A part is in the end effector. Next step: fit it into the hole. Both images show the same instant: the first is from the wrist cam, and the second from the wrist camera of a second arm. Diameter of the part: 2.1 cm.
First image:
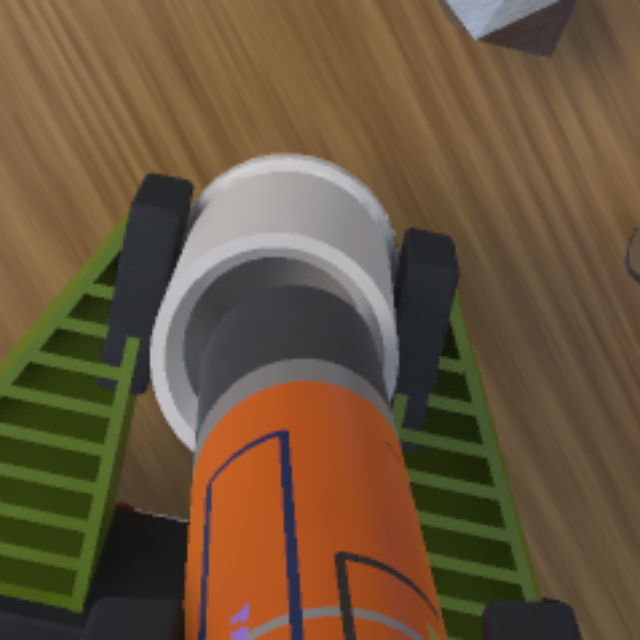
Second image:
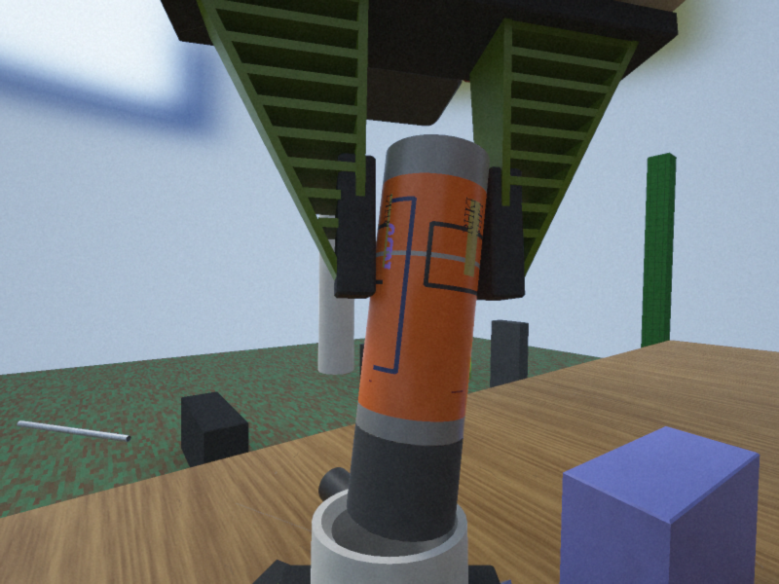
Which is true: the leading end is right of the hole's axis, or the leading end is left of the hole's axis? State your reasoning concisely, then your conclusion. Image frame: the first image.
Leading end at (290, 370), hole at (274, 357)
Gap along the axis ≈ 1.2 mm
Pushed straight in, it lands at (290, 365)
Its miss has a component of 17.2 px right
Scale that way ≈ 8.41 px/mm
Offset = 17.2 / 8.41 = 2.0 mm
=> Right

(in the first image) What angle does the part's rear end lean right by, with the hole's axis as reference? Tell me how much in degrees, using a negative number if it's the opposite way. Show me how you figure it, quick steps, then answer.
Leading end at (290, 370)
30 mm back along its center line: (306, 561)
If it were straight, that would be at (272, 546)
The difference has a component of 35.9 px right
At about 11.31 px/mm, that's 35.9 / 11.31 = 3.2 mm
Its rear end leans asin(3.2 / 30) = 6° that way, so its leading end points left
=> 6

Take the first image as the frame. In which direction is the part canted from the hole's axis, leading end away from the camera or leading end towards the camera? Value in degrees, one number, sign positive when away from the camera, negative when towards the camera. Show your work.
If it were straight, the part would be seen about 27° from end-on
It's seen about 30° from end-on
Its rear end leans 30 - 27 = 3° away from the camera, so its leading end points towards the camera
=> -3
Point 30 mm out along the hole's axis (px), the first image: (251, 525)
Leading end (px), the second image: (400, 509)
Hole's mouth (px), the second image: (389, 515)
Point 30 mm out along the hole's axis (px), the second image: (389, 358)
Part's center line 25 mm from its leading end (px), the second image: (414, 379)
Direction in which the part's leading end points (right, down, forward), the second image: [-0.11, 0.99, -0.06]
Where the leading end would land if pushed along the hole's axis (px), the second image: (400, 516)

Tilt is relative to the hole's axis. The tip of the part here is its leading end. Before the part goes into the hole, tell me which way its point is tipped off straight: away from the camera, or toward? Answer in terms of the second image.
Away

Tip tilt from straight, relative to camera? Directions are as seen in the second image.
2° away from the camera.
